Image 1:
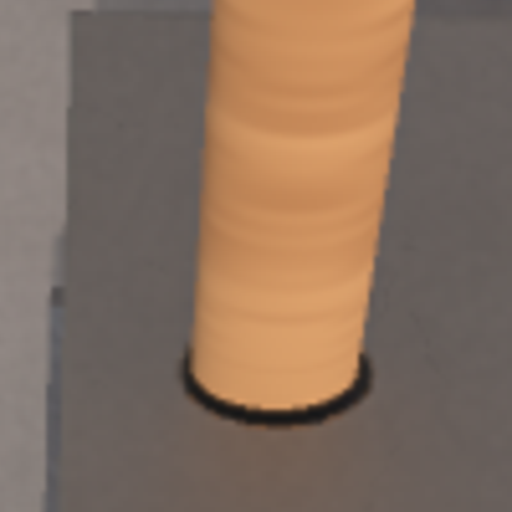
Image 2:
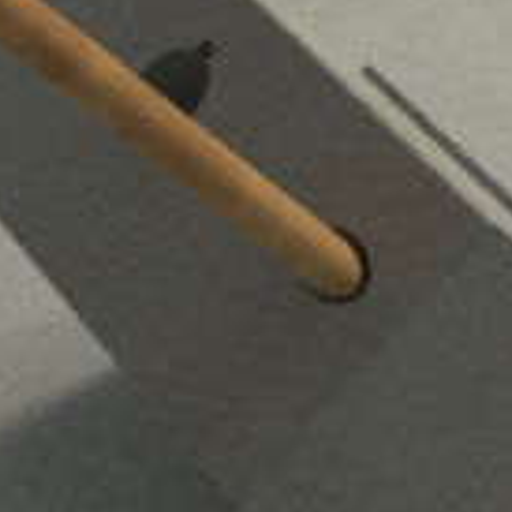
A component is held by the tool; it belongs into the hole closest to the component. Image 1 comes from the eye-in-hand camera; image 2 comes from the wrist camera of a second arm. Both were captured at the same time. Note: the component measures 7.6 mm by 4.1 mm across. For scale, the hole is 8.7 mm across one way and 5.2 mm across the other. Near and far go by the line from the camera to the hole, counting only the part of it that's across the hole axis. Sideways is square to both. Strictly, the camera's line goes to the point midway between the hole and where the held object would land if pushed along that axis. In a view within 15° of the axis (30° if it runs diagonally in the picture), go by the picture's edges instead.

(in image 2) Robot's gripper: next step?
It's lined up and straight, so slide it straight in.
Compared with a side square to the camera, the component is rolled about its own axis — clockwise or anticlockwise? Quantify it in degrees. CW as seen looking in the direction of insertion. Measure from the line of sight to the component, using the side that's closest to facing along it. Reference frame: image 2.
clockwise, 5.6°
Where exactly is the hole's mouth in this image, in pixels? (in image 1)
(275, 370)
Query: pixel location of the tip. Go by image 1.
(274, 365)
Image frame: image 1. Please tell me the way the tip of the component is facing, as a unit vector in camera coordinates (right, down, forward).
[-0.01, 0.45, 0.89]
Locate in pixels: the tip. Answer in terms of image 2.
(330, 265)
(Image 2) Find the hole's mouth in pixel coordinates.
(332, 263)
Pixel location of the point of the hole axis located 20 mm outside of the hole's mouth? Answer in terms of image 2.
(175, 140)
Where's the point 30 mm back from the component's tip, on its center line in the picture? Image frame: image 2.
(88, 75)
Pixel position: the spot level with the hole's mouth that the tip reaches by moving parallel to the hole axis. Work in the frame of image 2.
(331, 266)
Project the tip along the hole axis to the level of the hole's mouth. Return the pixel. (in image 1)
(274, 367)
